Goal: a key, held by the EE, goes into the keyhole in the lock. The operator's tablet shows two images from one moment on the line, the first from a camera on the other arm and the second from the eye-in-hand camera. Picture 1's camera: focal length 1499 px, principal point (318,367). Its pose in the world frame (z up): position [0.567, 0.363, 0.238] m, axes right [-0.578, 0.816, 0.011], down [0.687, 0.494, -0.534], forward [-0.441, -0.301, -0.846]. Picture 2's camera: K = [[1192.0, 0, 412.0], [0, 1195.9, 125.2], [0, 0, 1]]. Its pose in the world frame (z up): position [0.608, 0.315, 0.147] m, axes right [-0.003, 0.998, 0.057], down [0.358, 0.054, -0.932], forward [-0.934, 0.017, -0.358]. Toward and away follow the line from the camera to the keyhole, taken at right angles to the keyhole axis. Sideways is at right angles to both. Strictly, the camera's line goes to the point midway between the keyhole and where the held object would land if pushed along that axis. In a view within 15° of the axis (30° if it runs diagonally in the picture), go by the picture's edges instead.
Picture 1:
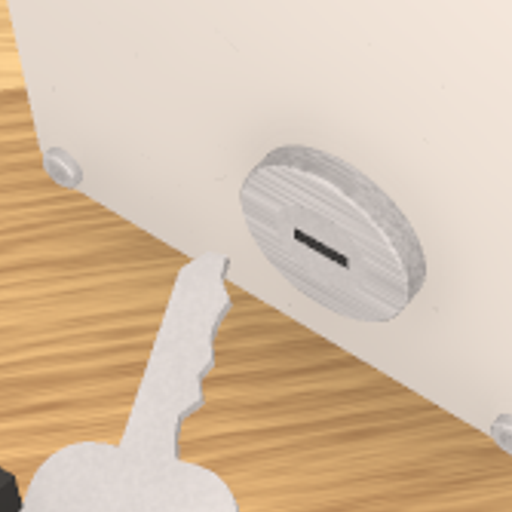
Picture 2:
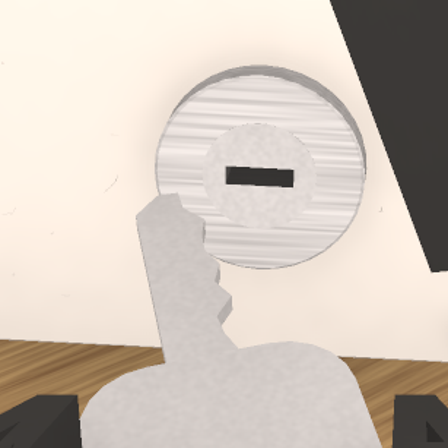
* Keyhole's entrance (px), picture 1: (321,248)
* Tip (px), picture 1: (219,256)
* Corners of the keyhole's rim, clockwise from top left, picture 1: (293,226), (348,258), (348,269), (293,238)
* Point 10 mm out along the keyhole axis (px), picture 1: (273,301)
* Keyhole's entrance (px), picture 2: (259,176)
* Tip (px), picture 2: (168,201)
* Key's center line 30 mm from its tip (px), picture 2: (214,387)
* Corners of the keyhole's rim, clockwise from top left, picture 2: (225,165), (294,169), (293,187), (225,184)
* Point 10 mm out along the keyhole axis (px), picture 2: (248,211)
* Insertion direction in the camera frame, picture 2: [0.00, -0.36, 0.93]
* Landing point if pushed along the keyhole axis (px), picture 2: (181,171)
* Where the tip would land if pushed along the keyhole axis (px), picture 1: (260,212)
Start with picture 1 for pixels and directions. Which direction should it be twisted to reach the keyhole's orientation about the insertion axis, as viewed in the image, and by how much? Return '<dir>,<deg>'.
clockwise,3.2
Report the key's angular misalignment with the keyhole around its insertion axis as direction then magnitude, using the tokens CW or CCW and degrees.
CCW 3.2
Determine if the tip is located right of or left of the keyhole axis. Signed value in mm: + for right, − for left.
-9
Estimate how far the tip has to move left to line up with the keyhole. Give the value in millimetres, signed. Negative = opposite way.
-9
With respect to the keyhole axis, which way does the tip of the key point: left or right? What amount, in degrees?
Left, 22.3°
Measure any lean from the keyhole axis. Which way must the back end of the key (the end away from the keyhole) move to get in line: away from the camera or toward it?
Toward it
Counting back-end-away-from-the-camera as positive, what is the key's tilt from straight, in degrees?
3.4 degrees
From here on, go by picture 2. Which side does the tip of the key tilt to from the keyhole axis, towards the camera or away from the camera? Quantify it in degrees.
Towards, 5.5°
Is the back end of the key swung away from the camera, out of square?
Yes
